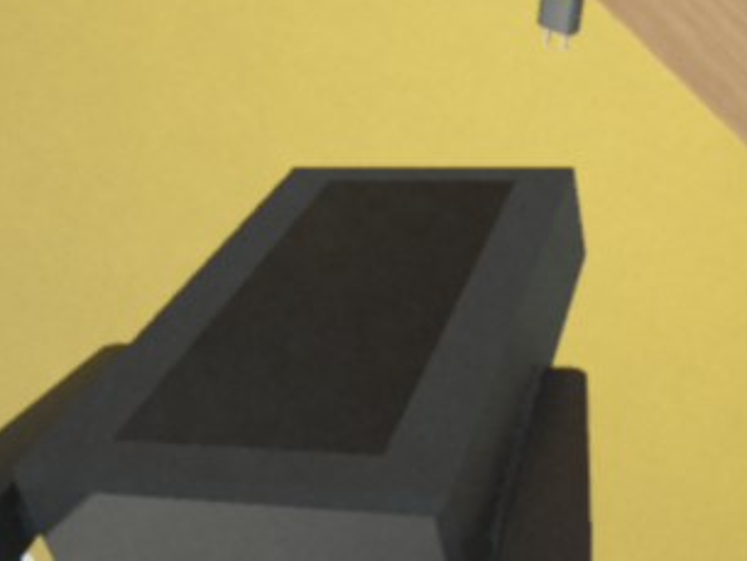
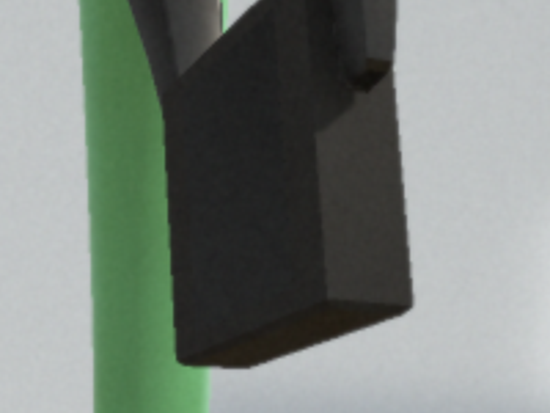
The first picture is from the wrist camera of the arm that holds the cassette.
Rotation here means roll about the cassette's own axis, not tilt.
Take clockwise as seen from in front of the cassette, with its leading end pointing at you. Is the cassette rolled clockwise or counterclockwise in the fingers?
clockwise
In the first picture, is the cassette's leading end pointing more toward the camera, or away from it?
away
